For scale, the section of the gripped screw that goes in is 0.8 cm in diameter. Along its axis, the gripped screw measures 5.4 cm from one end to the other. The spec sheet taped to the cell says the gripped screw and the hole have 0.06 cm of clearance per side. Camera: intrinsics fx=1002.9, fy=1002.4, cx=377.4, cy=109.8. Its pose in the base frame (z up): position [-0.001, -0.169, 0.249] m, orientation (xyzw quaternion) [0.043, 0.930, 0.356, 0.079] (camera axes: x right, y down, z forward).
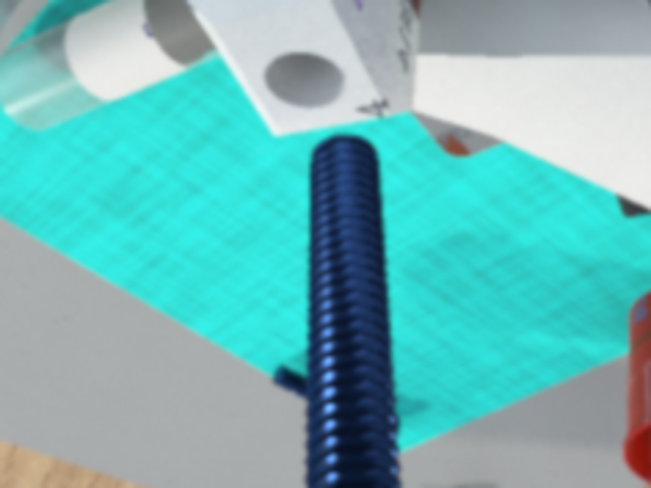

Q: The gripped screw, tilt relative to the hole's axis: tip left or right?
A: Left
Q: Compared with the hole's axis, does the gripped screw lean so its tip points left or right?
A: Left
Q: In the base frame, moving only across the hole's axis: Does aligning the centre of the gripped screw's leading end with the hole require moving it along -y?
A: Yes
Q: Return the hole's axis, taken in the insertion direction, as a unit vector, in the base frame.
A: [0.03, -0.12, -0.99]
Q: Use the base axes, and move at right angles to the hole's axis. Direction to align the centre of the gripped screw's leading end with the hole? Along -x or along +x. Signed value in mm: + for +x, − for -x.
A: 4.3
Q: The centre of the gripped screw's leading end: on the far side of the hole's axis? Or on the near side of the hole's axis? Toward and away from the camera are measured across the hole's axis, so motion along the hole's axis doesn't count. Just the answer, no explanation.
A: Far side
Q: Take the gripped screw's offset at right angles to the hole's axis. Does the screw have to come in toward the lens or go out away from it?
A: in
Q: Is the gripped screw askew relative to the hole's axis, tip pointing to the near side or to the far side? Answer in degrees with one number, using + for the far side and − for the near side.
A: 9
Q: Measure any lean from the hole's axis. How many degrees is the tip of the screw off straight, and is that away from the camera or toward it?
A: 9°, away from the camera
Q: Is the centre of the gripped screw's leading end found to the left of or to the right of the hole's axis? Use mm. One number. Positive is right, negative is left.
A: 5.5
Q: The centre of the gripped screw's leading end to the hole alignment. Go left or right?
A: Left
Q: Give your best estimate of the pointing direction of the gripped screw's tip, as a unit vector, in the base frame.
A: [0.16, 0.01, -0.99]
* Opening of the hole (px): (305, 81)
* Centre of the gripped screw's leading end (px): (344, 157)
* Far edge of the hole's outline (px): (302, 107)
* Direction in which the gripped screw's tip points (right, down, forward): [-0.04, -0.65, 0.76]
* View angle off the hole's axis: 48°
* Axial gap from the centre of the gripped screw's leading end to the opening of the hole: 7.1 mm
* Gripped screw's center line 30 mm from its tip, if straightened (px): (314, 418)
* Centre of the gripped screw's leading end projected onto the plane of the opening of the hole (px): (350, 108)
